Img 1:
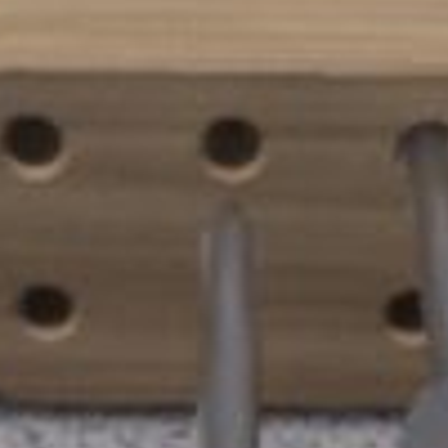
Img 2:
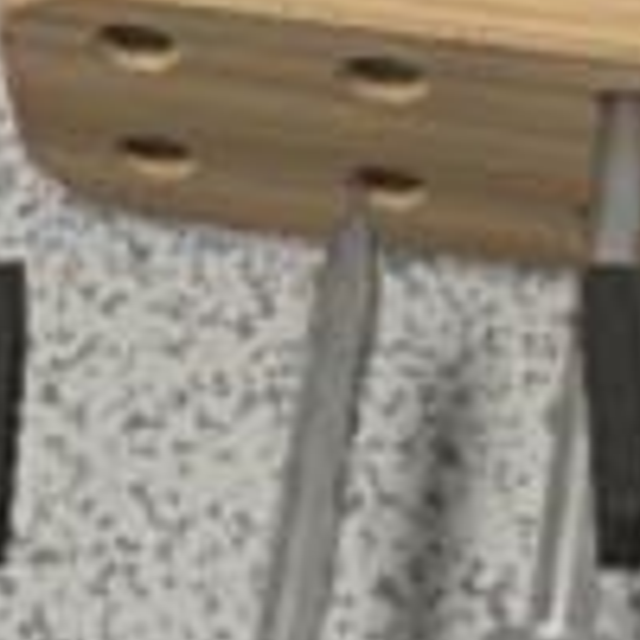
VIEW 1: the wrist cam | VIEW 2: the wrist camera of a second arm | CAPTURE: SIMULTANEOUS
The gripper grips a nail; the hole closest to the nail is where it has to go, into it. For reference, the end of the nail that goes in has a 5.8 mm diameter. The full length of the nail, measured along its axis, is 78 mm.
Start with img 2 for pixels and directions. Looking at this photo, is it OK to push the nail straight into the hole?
Yes. It's lined up and straight, so slide it straight in.
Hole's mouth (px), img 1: (231, 148)
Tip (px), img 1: (230, 200)
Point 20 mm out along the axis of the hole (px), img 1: (230, 247)
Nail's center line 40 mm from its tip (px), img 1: (228, 431)
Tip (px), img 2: (364, 188)
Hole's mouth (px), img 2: (383, 79)
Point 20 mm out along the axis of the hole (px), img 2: (348, 283)
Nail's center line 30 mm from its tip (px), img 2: (309, 508)
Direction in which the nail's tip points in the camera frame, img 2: [0.15, -0.92, 0.37]
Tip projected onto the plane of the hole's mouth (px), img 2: (382, 78)
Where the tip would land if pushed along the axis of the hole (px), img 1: (231, 148)
